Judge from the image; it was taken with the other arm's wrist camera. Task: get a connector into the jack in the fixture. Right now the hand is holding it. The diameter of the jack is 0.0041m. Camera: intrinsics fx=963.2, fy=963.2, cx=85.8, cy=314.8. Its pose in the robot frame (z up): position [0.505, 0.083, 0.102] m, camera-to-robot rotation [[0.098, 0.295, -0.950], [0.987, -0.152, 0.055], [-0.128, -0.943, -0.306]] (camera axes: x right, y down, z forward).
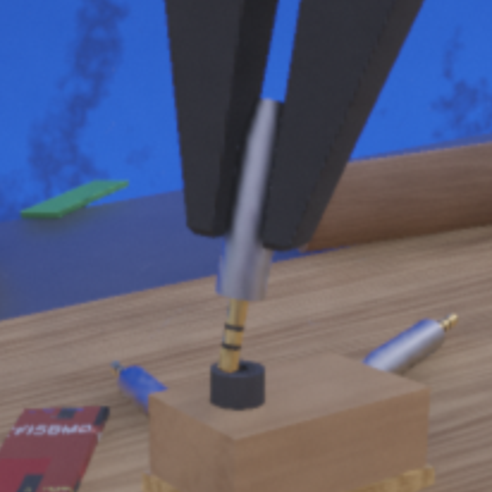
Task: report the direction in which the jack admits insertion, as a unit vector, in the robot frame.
[0.04, -0.09, -0.99]
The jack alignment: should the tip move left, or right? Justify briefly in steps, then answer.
Tip at x=227, y=369, jack at x=237, y=368
Gap along the axis ≈ 4.0 mm
Pushed straight in, it lands at x=227, y=390
Its miss has a component of 10.2 px left
Scale that way ≈ 5.39 px/mm
Offset = 10.2 / 5.39 = 1.9 mm
So: right
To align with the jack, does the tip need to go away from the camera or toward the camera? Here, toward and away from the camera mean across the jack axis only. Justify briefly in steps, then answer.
Tip at x=227, y=369, jack at x=237, y=368
Gap along the axis ≈ 4.0 mm
Pushed straight in, it lands at x=227, y=390
Its miss has a component of 22.5 px toward the camera
Scale that way ≈ 1.74 px/mm
Offset = 22.5 / 1.74 = 12.9 mm
So: away
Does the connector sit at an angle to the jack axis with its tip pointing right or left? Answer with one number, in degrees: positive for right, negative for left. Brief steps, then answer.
Tip at x=227, y=369
30 mm back along its center line: x=255, y=205
If it were straight, that would be at x=227, y=204
The difference has a component of 28.0 px right
At about 5.86 px/mm, that's 28.0 / 5.86 = 4.8 mm
Its tail end leans asin(4.8 / 30) = 9° that way, so its tip points left
So: -9
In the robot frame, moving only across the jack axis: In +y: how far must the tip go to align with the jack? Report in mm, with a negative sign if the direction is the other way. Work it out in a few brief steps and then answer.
Move right ≈ 1.9 mm, along [0.24, 0.97, -0.08]
Move away from the camera ≈ 12.9 mm, along [-0.97, 0.24, -0.06]
y: 1.9 × 0.97 + 12.9 × 0.24 = 4.9 mm
So: 4.9
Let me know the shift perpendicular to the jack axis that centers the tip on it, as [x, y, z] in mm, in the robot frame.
[-12.1, 4.9, -1.0]
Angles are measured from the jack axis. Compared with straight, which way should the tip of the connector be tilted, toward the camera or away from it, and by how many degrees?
Away from the camera, 3°
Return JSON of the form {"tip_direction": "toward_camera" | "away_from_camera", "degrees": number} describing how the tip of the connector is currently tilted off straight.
{"tip_direction": "toward_camera", "degrees": 3}
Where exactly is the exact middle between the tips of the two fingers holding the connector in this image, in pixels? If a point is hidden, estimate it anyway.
x=248, y=241
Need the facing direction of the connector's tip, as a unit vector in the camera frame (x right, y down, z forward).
[-0.13, 0.96, 0.23]
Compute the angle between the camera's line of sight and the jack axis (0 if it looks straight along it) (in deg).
72°
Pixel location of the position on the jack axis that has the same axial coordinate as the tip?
x=237, y=348
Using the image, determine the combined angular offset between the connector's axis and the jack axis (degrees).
10°
